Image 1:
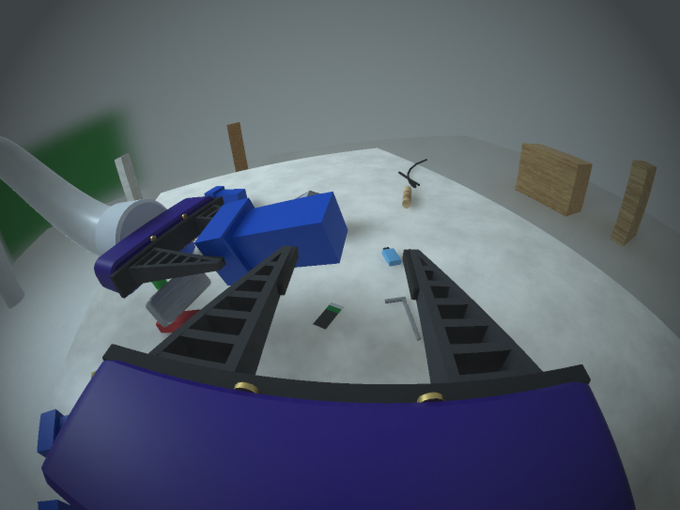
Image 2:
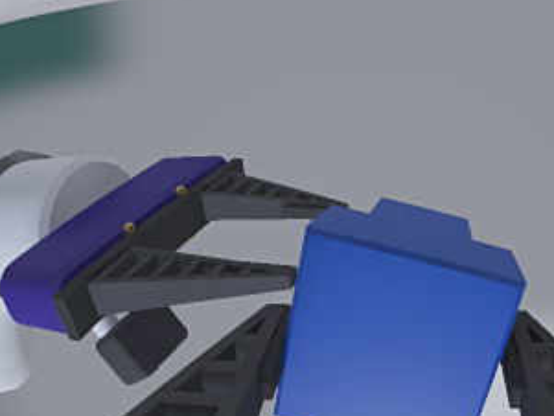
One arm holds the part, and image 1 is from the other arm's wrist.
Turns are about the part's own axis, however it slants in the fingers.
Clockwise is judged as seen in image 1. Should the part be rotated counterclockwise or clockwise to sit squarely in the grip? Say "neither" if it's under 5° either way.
Clockwise
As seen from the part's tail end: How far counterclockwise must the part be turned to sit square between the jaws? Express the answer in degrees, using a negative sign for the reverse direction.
13
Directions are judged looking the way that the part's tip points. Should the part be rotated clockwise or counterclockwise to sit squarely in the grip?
Counterclockwise
